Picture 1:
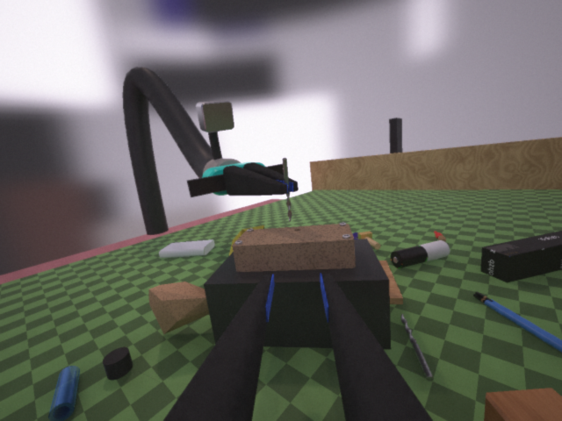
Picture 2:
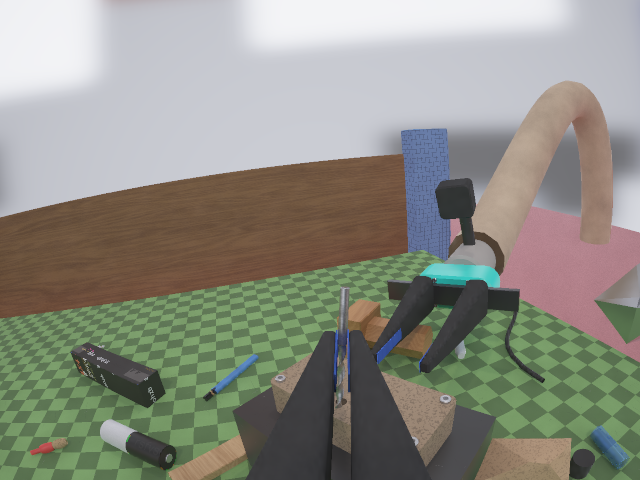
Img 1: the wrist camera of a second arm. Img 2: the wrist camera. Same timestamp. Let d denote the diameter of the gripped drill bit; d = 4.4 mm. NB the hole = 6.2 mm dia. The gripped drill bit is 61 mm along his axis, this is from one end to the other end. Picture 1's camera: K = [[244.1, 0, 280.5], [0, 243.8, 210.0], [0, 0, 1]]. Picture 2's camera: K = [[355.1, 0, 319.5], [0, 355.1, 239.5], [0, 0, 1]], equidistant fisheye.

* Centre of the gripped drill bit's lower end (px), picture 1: (290, 220)
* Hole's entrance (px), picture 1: (297, 230)
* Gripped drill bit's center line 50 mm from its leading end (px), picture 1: (285, 170)
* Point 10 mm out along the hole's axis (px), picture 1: (296, 219)
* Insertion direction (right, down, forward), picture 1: [0.11, 0.97, 0.21]
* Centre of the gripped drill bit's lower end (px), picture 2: (338, 407)
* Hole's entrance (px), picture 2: (341, 401)
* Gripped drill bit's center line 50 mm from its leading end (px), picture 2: (343, 310)
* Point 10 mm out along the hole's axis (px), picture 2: (339, 387)
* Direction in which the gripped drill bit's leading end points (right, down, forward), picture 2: [-0.04, 1.00, 0.04]
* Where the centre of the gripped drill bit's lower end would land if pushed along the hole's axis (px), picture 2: (339, 417)
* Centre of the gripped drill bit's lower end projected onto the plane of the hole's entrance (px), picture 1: (290, 227)
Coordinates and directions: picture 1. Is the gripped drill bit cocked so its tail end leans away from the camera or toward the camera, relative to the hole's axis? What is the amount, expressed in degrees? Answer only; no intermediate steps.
Toward, 15 deg
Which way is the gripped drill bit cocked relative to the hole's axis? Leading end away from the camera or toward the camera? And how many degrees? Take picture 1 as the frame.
Away, 15 deg
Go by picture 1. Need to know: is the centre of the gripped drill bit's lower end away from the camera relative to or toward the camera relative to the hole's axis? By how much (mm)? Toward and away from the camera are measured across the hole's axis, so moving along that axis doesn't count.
Away, 10.8 mm
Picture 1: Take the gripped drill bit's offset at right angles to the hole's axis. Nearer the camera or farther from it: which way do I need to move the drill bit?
Nearer the camera.
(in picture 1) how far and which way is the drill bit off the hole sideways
5.7 mm left
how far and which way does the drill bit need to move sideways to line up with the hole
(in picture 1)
5.7 mm right
